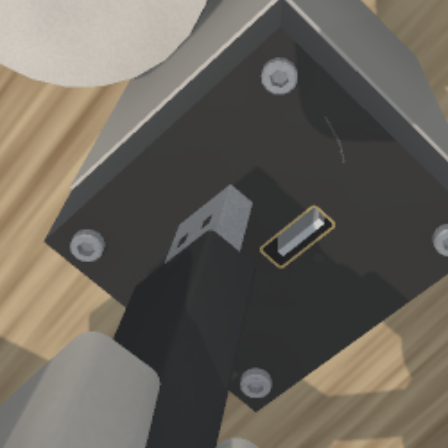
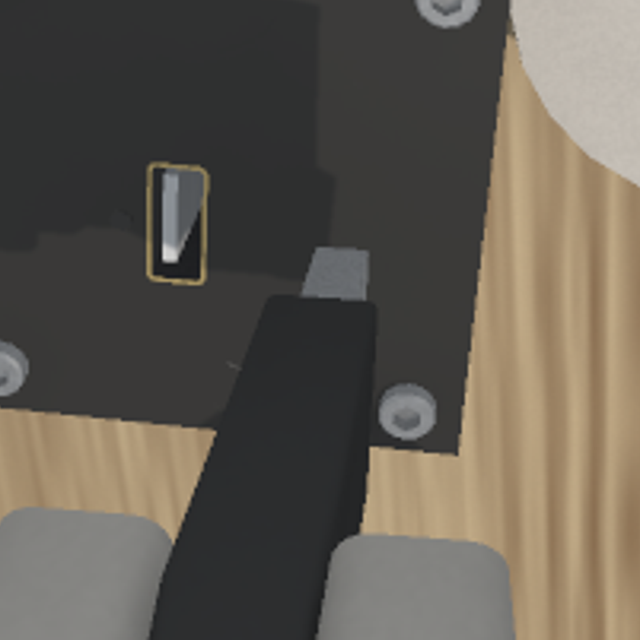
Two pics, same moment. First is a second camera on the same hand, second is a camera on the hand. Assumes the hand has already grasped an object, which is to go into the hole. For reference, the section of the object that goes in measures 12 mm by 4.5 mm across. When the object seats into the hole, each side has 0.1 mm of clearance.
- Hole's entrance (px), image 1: (297, 237)
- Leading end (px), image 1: (215, 213)
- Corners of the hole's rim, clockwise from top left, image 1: (261, 249), (314, 206), (334, 224), (280, 266)
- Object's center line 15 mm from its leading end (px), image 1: (189, 292)
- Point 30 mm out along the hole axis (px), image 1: (298, 386)
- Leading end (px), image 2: (339, 312)
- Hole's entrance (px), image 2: (177, 224)
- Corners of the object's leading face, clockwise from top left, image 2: (316, 245), (369, 248), (361, 378), (309, 374)
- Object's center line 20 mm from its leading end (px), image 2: (300, 461)
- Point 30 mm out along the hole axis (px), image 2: (58, 475)
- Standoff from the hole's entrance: 10.6 mm
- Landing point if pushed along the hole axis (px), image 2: (356, 238)
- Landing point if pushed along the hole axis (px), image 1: (222, 174)

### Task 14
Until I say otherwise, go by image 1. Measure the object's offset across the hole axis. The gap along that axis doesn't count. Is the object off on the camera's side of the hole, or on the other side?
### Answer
the camera's side

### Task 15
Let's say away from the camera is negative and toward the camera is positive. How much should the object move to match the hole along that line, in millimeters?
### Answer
-10.8 mm

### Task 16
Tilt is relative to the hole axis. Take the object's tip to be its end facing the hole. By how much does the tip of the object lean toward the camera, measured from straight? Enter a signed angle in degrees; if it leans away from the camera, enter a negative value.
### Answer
6.8°

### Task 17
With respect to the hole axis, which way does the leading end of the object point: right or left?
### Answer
Right

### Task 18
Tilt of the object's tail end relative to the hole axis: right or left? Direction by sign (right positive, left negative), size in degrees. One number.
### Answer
-6.4

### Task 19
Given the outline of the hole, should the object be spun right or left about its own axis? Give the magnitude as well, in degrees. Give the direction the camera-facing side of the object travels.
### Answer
2.0 deg right

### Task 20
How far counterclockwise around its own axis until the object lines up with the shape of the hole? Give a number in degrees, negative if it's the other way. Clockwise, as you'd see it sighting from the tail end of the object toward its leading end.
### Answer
-2.0

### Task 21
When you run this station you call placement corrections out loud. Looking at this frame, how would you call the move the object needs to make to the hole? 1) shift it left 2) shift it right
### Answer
2
